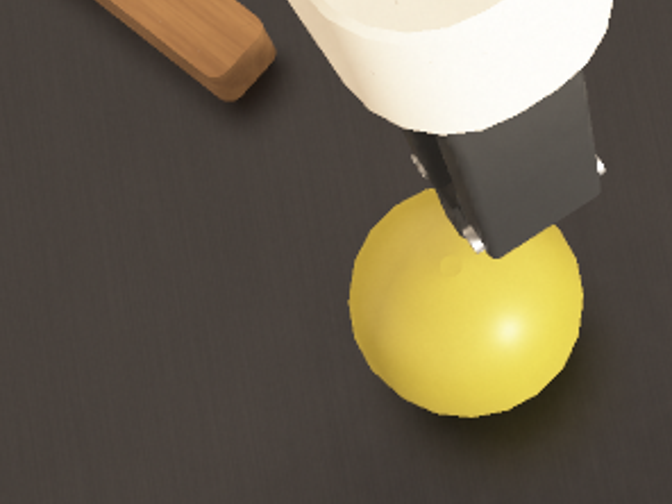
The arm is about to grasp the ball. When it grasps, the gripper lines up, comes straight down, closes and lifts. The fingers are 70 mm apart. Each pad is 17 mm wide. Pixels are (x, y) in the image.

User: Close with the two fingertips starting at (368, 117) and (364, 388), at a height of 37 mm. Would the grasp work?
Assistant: No.
